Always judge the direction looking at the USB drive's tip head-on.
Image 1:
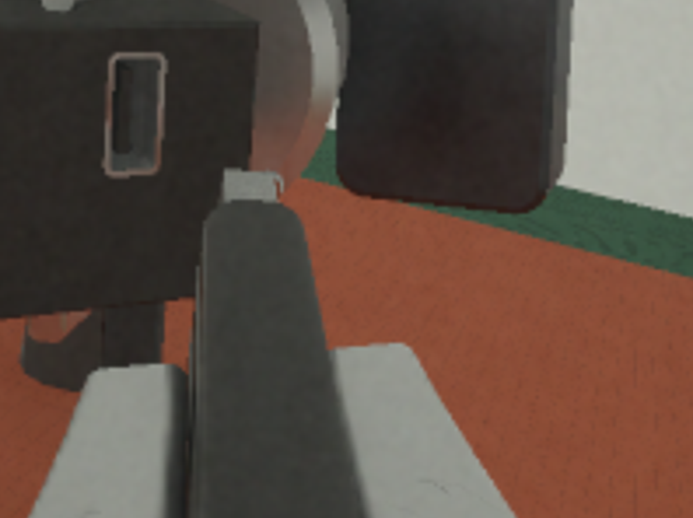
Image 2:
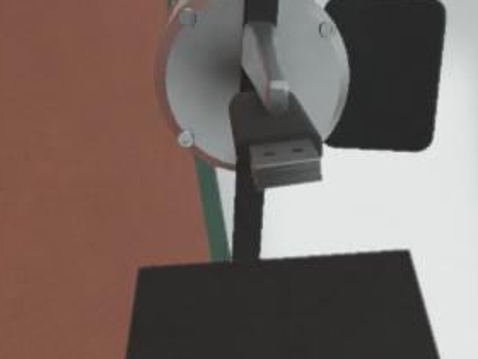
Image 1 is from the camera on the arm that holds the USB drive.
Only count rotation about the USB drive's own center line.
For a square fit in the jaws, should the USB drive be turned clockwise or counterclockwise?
clockwise
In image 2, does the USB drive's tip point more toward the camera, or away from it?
toward
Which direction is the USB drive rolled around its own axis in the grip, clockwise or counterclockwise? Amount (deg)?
counterclockwise, 10°
